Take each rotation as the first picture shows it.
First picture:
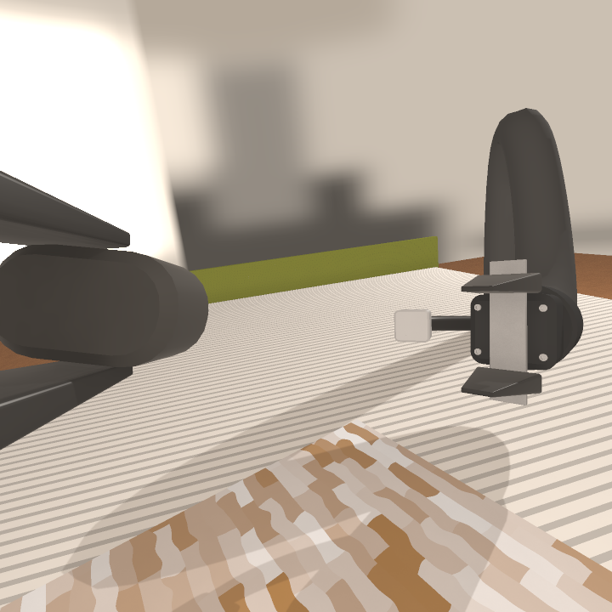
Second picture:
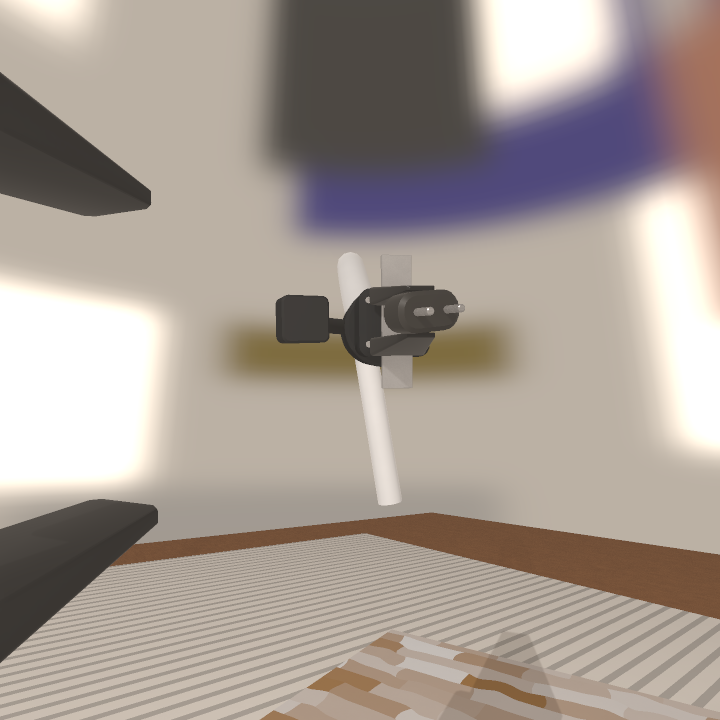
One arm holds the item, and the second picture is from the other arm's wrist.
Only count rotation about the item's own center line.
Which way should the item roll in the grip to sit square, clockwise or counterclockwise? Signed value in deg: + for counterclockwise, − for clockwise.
6
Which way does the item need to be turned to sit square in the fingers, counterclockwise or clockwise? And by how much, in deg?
6° counterclockwise
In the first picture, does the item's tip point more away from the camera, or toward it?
away
